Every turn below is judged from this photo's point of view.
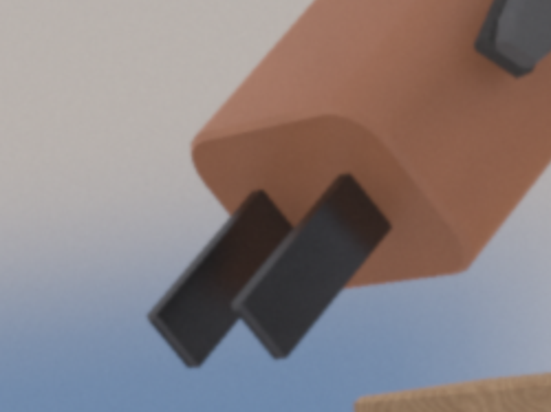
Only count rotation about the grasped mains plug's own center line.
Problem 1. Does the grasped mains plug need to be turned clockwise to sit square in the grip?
No
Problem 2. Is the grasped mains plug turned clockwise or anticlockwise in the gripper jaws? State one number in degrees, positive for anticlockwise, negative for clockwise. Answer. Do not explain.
-10
